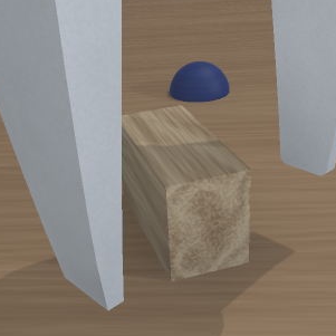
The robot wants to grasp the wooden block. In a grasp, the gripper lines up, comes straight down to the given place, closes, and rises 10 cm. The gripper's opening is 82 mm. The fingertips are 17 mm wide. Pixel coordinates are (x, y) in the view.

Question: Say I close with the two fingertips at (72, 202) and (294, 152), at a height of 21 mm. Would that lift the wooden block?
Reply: Yes
